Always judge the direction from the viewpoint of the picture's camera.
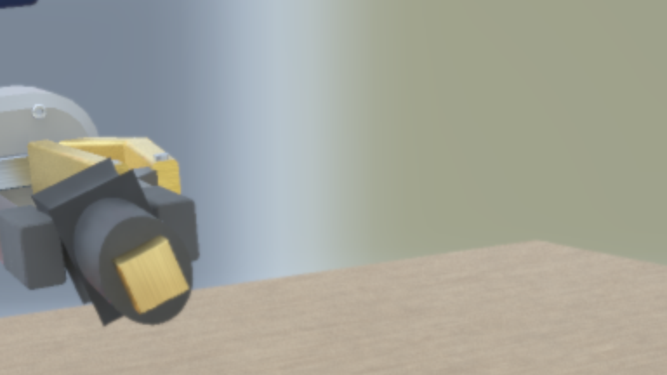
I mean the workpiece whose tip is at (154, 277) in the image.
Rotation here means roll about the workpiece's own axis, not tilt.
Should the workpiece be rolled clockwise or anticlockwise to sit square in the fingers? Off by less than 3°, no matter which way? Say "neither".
clockwise
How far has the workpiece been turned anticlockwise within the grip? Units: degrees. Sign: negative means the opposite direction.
18
